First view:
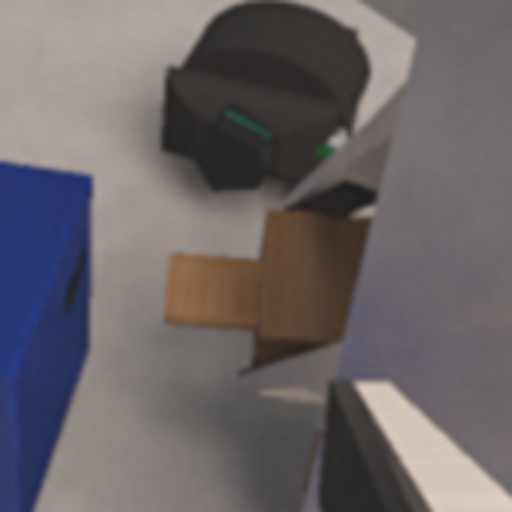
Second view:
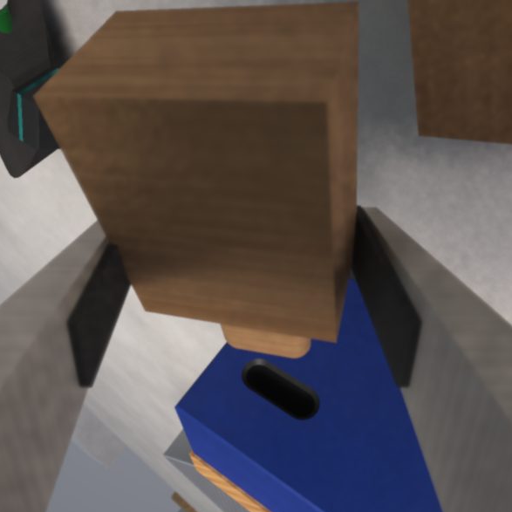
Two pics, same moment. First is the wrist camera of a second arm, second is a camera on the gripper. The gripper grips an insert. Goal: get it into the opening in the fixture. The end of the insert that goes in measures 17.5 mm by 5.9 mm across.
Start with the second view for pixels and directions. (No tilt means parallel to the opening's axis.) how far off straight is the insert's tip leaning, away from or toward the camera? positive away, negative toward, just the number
-3.4°

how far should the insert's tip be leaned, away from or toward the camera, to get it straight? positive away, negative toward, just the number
+3.4°

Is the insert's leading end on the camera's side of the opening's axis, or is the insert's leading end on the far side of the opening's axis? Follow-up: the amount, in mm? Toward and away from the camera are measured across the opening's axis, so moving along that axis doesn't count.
far side, 1.1 mm

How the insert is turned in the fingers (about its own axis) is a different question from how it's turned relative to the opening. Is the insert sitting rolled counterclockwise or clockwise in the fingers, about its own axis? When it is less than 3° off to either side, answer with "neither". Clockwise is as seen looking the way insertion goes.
clockwise

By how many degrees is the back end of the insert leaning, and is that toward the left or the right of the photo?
6.0°, toward the left.

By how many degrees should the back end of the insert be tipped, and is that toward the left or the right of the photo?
6.0°, toward the right.

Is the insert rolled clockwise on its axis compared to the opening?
no
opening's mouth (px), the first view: (75, 282)
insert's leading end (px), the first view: (166, 288)
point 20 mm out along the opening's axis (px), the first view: (162, 297)
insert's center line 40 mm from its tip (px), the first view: (346, 302)
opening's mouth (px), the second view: (279, 388)
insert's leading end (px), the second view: (267, 340)
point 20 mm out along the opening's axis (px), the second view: (280, 346)
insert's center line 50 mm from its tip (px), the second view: (219, 128)
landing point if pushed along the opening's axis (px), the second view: (268, 383)
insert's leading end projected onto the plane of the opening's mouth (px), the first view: (77, 273)
